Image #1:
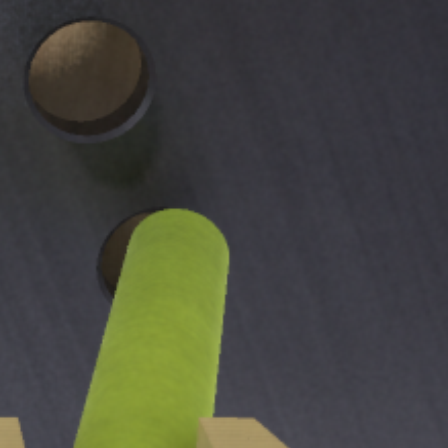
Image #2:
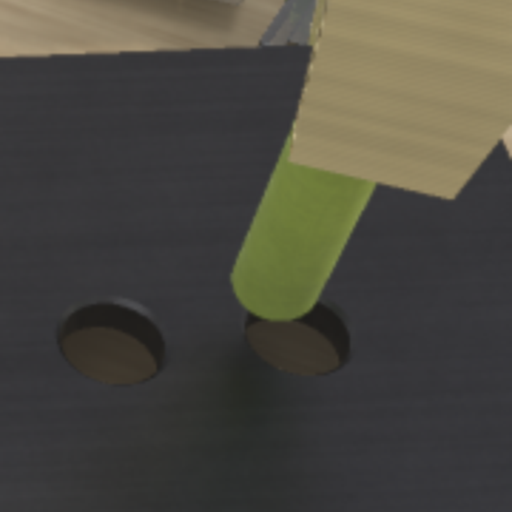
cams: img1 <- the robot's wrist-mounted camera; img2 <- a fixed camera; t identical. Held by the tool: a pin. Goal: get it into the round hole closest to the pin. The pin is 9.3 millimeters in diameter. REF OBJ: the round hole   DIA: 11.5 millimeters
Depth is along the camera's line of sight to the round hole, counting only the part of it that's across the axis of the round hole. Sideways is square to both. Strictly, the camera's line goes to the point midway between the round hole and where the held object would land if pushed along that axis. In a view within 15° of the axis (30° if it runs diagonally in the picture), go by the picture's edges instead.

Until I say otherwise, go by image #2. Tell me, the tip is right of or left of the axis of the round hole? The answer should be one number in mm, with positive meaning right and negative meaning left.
-4

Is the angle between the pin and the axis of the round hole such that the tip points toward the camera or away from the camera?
away

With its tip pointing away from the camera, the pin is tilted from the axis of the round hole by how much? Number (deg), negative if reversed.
16

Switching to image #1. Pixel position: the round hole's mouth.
(160, 266)

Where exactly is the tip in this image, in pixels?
(179, 250)

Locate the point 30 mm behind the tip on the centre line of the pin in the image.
(150, 403)

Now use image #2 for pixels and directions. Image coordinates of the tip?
(273, 286)

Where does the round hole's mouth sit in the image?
(298, 330)

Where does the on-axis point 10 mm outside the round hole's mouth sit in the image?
(322, 272)

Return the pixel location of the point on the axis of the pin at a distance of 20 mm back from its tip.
(313, 201)

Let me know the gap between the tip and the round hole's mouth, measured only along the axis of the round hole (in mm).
5 mm

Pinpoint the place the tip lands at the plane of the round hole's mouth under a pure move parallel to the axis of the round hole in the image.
(261, 318)

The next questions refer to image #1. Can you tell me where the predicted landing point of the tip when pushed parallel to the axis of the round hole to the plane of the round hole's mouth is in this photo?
(167, 227)
